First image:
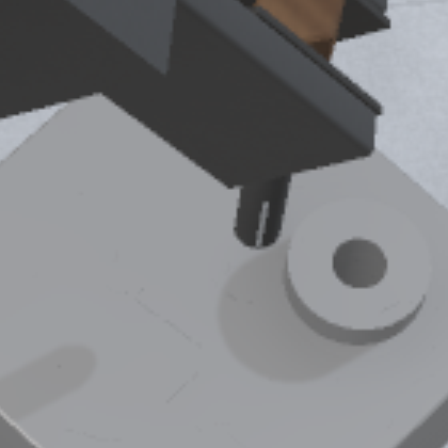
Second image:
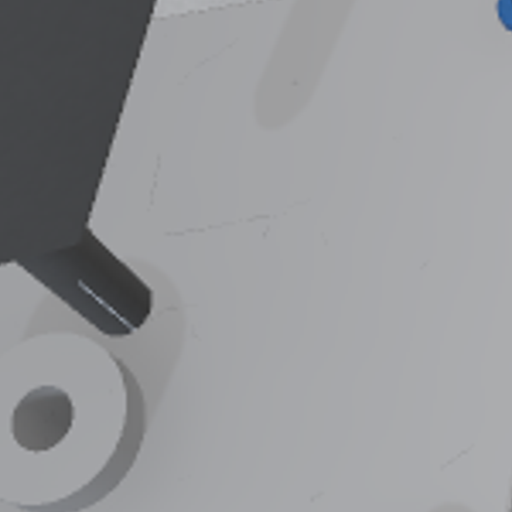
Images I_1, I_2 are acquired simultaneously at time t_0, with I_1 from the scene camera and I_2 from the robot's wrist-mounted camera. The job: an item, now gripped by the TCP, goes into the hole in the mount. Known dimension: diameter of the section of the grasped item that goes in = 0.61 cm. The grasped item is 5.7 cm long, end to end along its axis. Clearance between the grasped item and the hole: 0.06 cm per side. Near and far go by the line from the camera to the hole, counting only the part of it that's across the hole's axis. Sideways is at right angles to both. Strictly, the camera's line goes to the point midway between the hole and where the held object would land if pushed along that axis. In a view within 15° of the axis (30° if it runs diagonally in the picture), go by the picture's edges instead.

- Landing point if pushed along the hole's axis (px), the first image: (251,254)
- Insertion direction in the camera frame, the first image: [-0.07, 0.40, 0.92]

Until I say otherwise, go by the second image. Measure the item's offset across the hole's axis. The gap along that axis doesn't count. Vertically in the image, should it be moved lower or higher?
Lower

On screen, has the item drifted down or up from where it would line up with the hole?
Up
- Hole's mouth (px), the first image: (359,263)

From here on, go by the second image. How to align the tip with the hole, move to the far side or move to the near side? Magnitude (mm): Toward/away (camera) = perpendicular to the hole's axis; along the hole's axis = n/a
Far side, 4.6 mm

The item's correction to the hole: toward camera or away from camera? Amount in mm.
Away from camera, 4.6 mm.
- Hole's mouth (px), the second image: (41,418)
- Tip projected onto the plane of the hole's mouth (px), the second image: (154,333)
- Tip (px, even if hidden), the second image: (125,308)
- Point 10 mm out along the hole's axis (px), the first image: (369,230)
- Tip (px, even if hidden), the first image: (256,230)
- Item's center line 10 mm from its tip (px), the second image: (83,272)
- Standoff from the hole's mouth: 7.2 mm
